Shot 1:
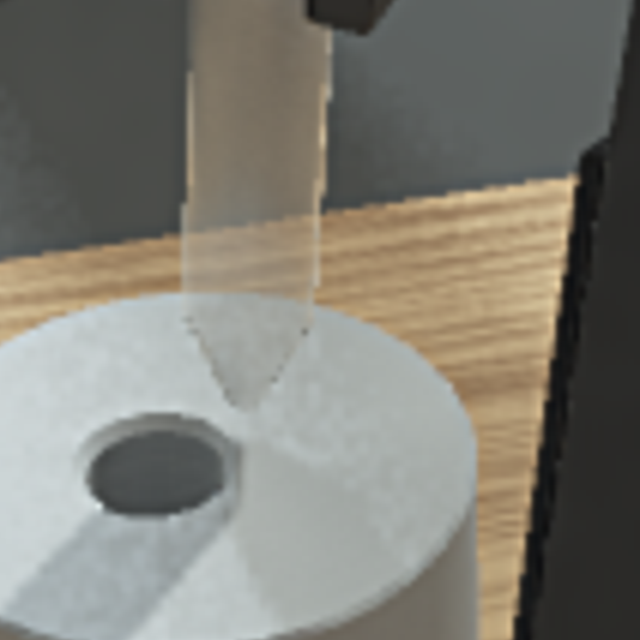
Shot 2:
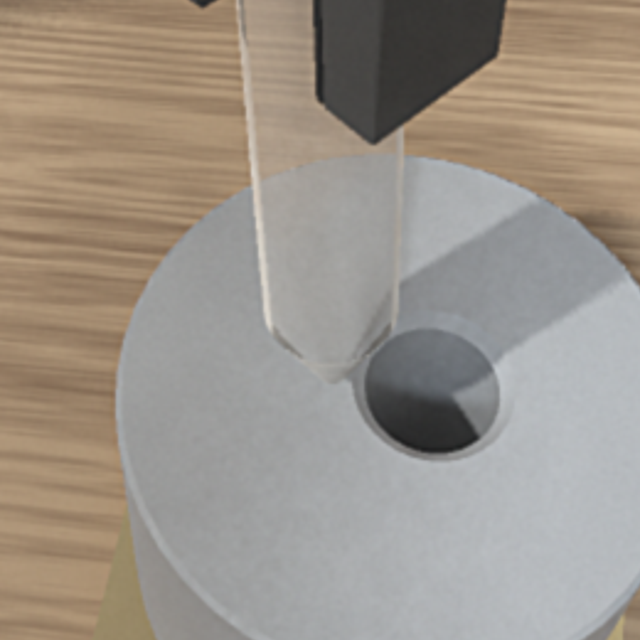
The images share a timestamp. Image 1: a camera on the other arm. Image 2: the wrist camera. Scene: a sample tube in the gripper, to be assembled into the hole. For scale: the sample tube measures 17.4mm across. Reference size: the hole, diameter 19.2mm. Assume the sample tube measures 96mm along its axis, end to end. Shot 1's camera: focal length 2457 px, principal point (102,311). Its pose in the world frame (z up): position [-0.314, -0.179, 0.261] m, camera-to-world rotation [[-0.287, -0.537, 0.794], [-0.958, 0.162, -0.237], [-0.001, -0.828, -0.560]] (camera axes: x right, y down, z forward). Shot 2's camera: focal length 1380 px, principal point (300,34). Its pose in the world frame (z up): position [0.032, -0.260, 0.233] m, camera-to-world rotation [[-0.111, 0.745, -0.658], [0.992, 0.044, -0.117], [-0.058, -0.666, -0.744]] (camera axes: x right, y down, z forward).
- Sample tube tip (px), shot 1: (244,401)
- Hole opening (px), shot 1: (154,463)
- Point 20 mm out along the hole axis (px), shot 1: (141,347)
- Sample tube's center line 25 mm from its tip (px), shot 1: (250,256)
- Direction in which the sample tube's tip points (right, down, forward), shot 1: [0.00, 0.79, 0.61]
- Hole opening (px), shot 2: (433,383)
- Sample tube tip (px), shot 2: (332,369)
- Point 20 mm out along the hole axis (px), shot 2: (450,311)
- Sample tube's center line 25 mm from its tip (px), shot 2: (329,261)
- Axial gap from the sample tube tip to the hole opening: 4.9 mm
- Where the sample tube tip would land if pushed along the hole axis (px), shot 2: (331,386)
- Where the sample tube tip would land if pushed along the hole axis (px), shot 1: (246,428)

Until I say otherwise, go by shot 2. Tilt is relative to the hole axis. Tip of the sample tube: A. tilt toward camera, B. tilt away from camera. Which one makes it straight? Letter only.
B

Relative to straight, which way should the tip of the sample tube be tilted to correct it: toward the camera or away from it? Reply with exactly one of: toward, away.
away

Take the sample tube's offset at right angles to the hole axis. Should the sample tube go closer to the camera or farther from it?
Farther

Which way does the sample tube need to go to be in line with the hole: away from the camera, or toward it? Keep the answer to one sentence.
It needs to go away from the camera.

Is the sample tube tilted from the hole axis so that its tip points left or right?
Right

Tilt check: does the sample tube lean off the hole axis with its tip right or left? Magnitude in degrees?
5 deg right

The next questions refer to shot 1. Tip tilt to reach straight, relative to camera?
3° toward the camera.

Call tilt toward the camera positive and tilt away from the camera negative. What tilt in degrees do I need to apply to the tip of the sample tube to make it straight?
+3°

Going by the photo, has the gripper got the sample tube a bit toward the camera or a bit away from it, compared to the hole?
A bit away from the camera, 6.0 mm.

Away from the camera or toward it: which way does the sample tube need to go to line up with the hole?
toward
